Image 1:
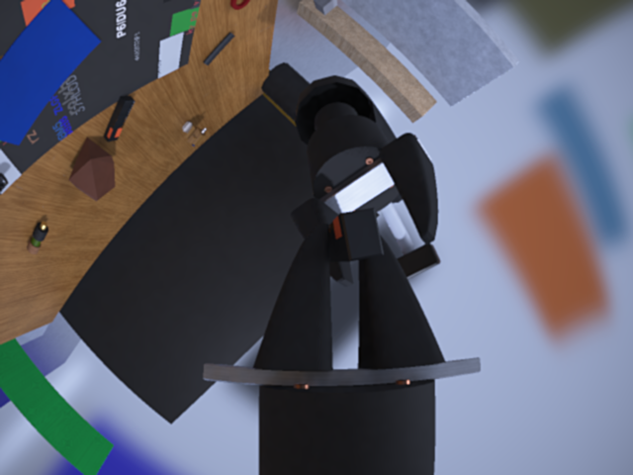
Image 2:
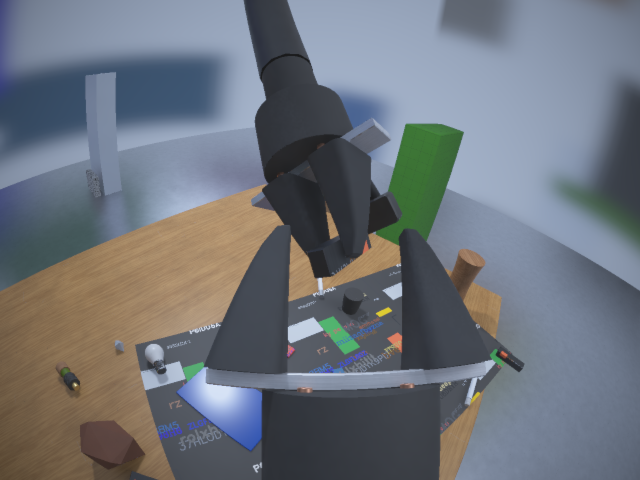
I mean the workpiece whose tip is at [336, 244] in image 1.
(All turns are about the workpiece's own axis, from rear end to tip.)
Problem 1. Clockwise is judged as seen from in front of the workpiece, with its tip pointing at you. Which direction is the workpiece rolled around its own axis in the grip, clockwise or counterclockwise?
clockwise
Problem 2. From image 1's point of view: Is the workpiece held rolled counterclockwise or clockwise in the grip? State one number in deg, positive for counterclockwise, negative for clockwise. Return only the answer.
12
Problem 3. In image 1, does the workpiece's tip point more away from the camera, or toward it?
away
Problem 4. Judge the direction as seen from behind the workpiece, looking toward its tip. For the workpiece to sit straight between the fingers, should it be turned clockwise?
yes
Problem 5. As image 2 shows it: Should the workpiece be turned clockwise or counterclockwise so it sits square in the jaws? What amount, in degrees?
12° counterclockwise
